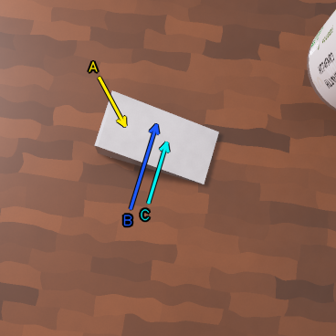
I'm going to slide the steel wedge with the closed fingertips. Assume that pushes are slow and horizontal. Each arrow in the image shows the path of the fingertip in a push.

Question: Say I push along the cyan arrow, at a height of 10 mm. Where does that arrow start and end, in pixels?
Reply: From (148, 202) to (166, 143)

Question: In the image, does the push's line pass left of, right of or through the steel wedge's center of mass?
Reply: Right of it

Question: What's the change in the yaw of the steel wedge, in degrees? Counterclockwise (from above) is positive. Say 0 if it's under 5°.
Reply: 34
